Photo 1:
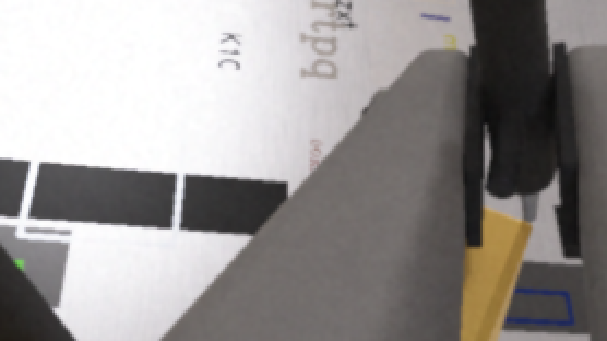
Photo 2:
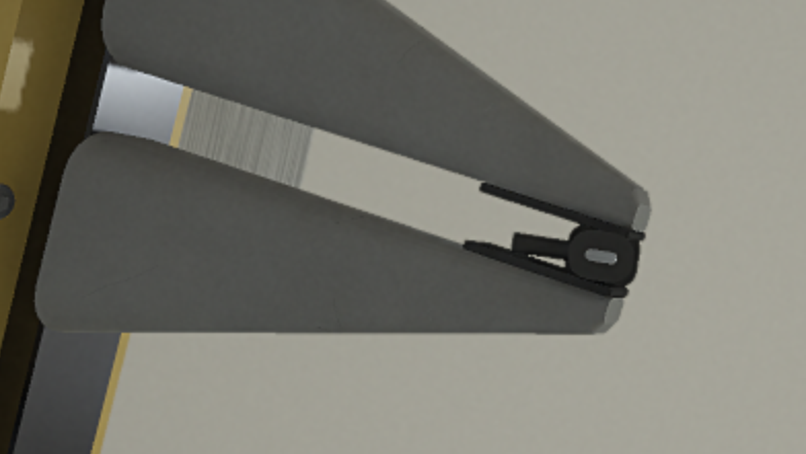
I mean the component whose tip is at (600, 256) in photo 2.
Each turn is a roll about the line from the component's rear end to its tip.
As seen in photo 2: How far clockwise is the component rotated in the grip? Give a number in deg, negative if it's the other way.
-8.0
